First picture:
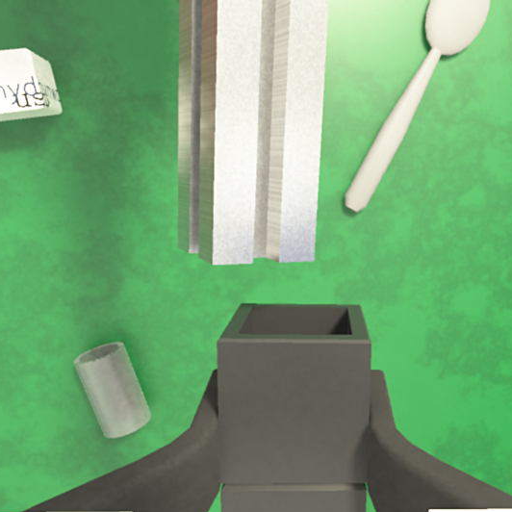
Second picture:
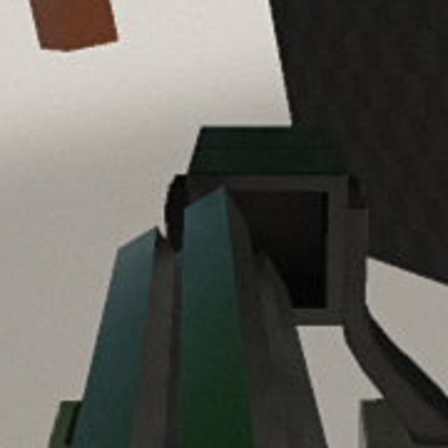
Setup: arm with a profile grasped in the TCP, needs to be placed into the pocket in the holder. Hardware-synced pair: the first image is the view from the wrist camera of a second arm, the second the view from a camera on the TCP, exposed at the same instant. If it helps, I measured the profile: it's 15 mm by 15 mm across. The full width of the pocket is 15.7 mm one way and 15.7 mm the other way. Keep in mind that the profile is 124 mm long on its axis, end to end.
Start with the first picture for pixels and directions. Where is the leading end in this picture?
[244, 254]
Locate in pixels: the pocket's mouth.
[298, 319]
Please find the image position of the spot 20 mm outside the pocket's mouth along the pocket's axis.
[298, 185]
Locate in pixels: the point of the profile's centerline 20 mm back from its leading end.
[248, 112]
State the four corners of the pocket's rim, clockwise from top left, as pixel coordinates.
[252, 306], [347, 307], [352, 335], [238, 334]
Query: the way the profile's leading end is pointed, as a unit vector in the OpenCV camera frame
[-0.07, 0.98, 0.20]
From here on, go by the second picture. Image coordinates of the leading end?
[203, 268]
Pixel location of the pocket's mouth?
[267, 250]
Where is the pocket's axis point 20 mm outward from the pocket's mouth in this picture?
[268, 287]
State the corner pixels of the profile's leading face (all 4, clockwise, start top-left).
[117, 248], [223, 185], [286, 287], [183, 349]
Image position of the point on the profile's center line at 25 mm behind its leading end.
[204, 322]
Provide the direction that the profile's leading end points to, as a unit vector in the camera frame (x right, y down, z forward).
[-0.11, -0.24, 0.97]
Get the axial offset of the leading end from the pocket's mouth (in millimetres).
9.9
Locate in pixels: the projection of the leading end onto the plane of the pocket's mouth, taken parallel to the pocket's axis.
[205, 250]
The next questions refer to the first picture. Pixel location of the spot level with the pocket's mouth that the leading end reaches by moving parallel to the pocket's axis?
[245, 319]
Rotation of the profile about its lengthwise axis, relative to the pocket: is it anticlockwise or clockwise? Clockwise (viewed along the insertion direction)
Anticlockwise
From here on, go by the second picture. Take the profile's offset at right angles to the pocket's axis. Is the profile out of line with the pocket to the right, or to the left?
left
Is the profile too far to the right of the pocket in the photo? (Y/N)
N
